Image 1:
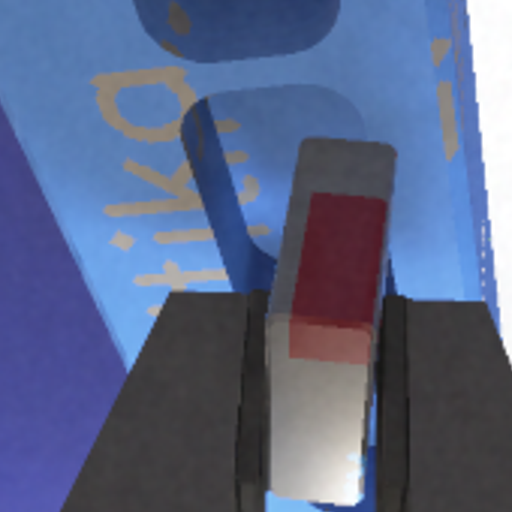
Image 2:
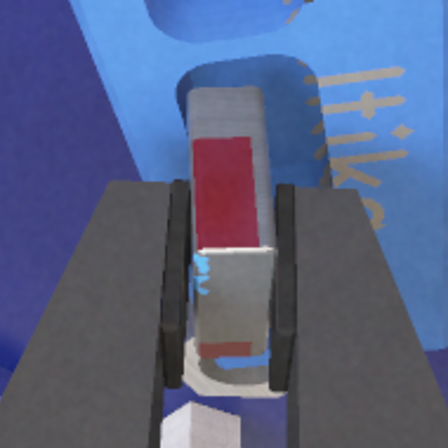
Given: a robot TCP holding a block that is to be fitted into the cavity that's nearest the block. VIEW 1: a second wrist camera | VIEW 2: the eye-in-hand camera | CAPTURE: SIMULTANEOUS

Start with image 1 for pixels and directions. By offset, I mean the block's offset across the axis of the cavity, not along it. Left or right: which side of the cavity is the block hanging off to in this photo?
right
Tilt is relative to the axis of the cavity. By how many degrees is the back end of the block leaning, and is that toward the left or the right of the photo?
3°, toward the left.
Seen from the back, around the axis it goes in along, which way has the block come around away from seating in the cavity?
Clockwise
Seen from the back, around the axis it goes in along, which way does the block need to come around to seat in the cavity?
Counterclockwise
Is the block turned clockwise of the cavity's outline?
Yes.
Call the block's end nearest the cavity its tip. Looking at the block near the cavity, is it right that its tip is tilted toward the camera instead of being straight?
No
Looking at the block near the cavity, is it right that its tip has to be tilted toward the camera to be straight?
Yes
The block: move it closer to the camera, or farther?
Closer
